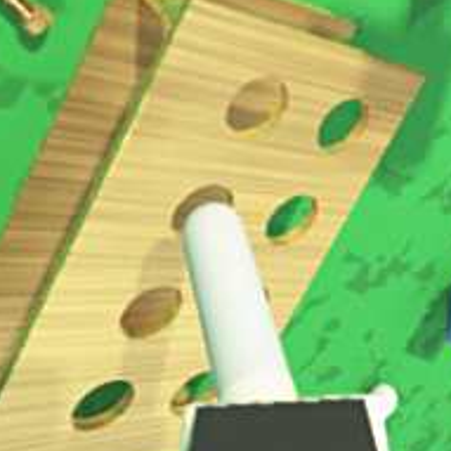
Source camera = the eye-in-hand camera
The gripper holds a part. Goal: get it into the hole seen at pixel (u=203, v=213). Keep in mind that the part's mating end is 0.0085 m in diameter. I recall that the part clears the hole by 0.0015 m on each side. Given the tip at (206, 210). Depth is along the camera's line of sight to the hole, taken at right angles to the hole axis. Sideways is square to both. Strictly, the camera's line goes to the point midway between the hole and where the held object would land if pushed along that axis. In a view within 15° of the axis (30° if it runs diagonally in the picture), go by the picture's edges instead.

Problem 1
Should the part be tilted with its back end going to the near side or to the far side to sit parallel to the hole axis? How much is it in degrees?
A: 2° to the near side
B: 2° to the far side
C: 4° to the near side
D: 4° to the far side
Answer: C
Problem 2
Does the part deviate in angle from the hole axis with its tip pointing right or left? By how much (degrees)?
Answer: 15° right
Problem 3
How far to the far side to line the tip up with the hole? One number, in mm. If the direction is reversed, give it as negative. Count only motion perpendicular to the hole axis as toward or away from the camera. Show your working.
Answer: Tip at (206, 210), hole at (203, 213)
Gap along the axis ≈ 11.9 mm
Pushed straight in, it lands at (173, 160)
Its miss has a component of 60.2 px to the near side
Scale that way ≈ 4.35 px/mm
Offset = 60.2 / 4.35 = 13.8 mm
So: 13.8
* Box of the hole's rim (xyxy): [170, 184, 233, 241]
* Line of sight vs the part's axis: 54°
